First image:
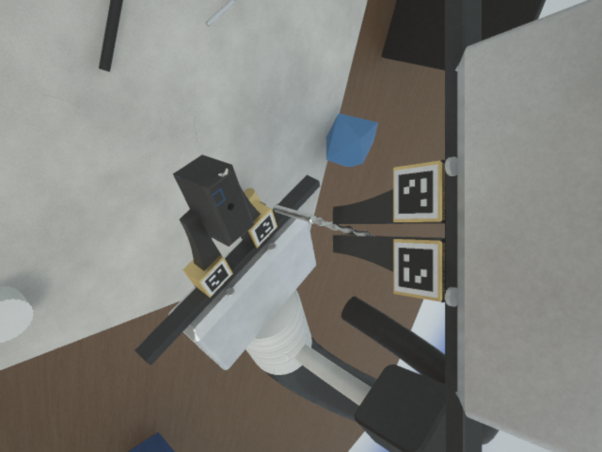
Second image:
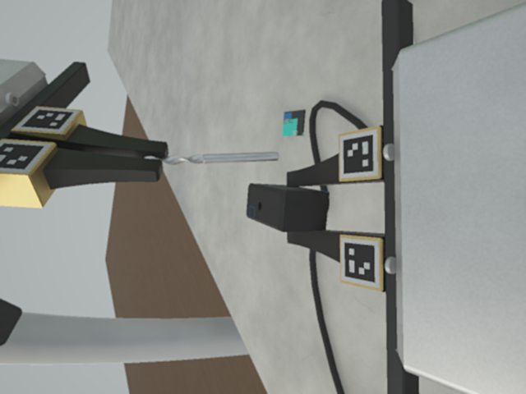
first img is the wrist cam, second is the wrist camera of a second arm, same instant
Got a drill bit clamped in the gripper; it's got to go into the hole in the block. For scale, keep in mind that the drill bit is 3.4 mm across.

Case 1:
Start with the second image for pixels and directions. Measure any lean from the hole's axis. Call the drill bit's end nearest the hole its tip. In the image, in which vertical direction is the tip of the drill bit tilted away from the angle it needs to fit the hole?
Up
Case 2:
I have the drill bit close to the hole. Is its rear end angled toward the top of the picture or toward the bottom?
Bottom
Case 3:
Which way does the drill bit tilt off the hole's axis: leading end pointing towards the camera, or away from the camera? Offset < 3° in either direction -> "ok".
Towards
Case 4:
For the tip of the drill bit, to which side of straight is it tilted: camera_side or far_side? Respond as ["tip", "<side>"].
["tip", "camera_side"]
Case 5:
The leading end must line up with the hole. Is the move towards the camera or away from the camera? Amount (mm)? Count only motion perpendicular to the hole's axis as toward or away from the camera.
16.9 mm away
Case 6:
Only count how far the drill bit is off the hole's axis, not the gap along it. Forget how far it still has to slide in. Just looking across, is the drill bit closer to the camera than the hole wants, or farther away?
closer
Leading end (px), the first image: [276, 208]
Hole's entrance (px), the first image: [230, 206]
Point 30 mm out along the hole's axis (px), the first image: [282, 229]
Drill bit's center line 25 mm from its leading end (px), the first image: [309, 218]
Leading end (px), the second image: [277, 156]
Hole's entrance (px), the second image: [259, 206]
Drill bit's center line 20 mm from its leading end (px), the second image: [224, 158]
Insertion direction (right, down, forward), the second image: [0.89, 0.03, 0.45]
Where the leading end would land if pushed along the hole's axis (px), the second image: [282, 156]
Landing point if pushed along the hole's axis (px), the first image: [273, 207]
